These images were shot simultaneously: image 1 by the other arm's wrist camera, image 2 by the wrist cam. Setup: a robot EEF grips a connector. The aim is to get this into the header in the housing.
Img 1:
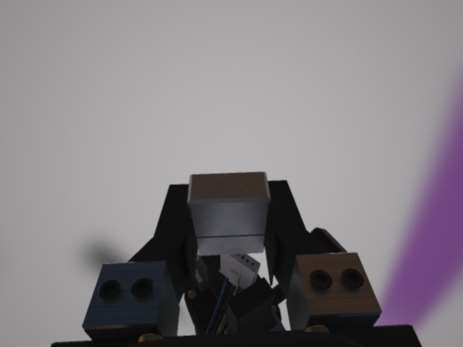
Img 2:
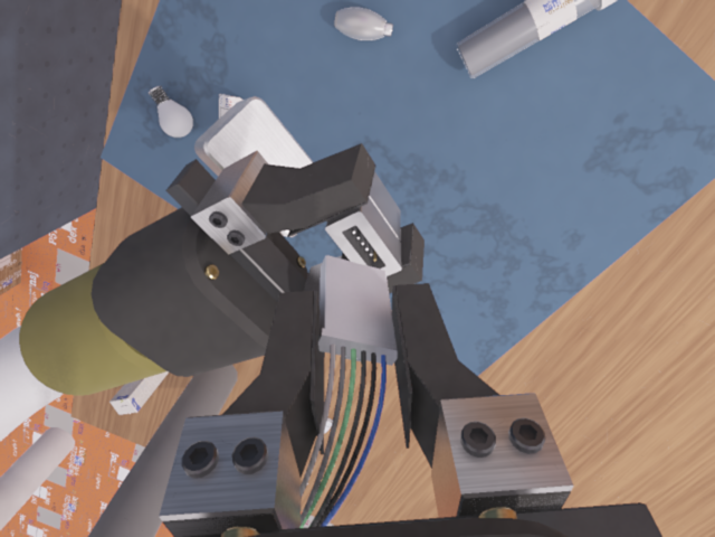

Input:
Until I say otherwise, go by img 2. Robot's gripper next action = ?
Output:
Swing the connector's back end 6° left, pivoting on its leading end. Twist it 37° clockwise, as seen from its back end. Shift the connector 2.8 mm right and 2.9 mm farther from the camera. Then guide it straight in.
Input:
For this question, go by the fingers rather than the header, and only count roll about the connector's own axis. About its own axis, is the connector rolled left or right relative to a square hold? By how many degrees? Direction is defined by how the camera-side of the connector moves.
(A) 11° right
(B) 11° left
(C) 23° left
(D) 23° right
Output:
D
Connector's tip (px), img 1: (240, 255)
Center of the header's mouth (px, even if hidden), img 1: (230, 239)
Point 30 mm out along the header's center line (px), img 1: (231, 272)
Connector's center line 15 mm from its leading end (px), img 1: (238, 268)
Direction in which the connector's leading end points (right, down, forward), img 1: [0.04, -0.62, -0.78]
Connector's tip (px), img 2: (353, 268)
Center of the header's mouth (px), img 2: (364, 249)
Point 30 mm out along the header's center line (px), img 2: (358, 322)
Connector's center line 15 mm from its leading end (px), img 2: (355, 306)
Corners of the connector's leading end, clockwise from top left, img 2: (325, 254), (386, 270), (379, 282), (320, 267)
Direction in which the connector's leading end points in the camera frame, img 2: [-0.06, -0.63, 0.77]
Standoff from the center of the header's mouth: 12.6 mm
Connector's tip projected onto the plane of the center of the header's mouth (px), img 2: (356, 241)
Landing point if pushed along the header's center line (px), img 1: (240, 240)
